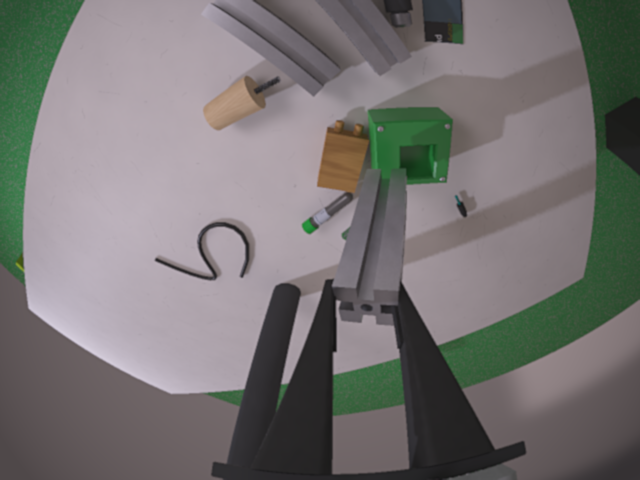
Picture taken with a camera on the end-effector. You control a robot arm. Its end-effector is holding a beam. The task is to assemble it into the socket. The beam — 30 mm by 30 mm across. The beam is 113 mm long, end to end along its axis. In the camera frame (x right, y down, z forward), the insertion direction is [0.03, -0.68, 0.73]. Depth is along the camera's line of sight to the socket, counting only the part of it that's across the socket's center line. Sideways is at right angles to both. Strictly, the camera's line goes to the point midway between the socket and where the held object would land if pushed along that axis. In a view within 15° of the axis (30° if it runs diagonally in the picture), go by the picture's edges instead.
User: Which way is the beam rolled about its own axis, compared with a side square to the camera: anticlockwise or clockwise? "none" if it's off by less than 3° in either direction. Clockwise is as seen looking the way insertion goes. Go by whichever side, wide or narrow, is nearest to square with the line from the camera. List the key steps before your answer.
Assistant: Across its tip, its midline runs from [368, 185] to [406, 185]
Square to the camera, that would run from [368, 183] to [406, 188]
So it's rolled about 10° anticlockwise
Answer: Anticlockwise
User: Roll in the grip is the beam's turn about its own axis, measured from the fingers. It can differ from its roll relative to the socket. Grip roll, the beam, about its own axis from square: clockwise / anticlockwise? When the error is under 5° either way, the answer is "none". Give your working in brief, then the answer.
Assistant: Across its tip, its midline runs from [368, 185] to [406, 185]
Square in the fingers, that would run from [368, 183] to [406, 188]
So it's rolled about 8° anticlockwise
Answer: Anticlockwise
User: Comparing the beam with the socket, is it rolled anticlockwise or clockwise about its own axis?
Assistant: Anticlockwise
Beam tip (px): [387, 185]
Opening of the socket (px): [418, 162]
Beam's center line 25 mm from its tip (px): [385, 203]
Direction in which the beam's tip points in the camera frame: [0.27, -0.66, 0.70]
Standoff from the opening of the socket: 23.8 mm
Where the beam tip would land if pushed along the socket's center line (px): [382, 171]
